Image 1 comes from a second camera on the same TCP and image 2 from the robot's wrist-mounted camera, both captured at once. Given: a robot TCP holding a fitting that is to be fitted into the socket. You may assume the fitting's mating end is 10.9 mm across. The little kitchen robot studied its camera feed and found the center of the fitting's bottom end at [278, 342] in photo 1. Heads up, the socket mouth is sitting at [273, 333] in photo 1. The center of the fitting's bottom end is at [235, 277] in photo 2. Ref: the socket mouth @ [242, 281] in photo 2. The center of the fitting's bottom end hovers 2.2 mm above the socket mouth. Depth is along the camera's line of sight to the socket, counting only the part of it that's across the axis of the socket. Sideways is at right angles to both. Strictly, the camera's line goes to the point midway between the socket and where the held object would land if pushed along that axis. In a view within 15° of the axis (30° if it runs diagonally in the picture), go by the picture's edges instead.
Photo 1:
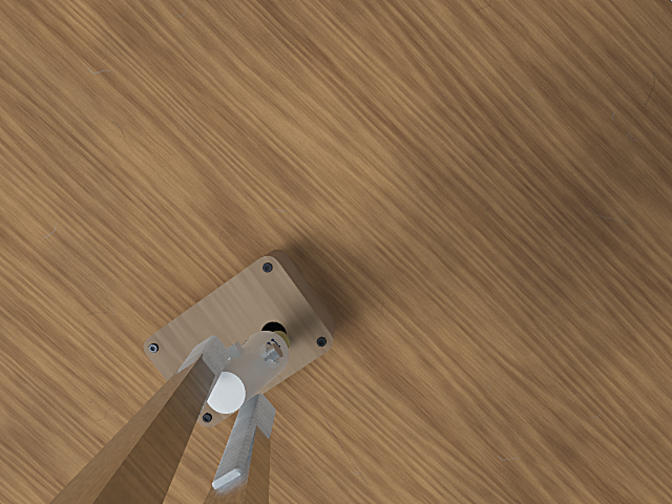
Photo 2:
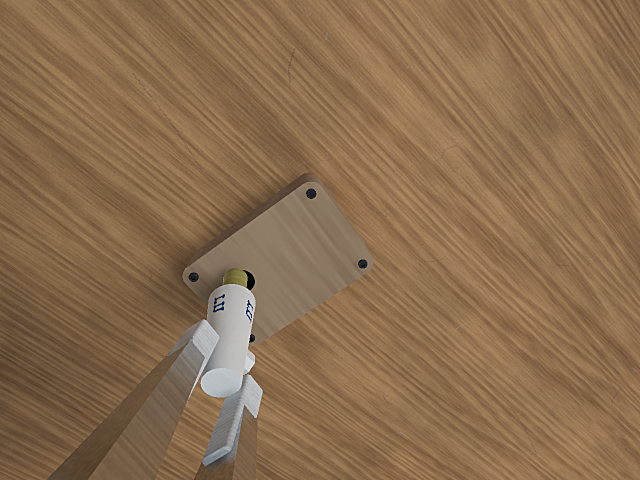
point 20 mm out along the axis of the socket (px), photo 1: [263, 349]
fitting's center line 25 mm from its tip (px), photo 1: [262, 357]
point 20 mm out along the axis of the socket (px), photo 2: [236, 301]
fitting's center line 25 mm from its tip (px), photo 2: [231, 309]
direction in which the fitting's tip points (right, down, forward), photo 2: [-0.12, -0.44, 0.89]
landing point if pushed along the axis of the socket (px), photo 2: [236, 275]
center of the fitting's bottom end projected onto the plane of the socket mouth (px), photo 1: [279, 340]

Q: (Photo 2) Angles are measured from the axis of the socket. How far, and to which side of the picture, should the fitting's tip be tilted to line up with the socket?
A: 5° to the right

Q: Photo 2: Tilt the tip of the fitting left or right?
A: Right

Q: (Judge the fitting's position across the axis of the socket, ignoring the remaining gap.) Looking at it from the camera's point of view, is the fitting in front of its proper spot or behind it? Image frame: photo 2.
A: front

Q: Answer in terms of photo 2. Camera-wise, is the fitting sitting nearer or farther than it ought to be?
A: nearer

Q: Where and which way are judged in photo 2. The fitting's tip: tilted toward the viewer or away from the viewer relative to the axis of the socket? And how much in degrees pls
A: 5° toward

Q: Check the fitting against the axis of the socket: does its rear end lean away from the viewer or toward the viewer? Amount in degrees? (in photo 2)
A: 5° away
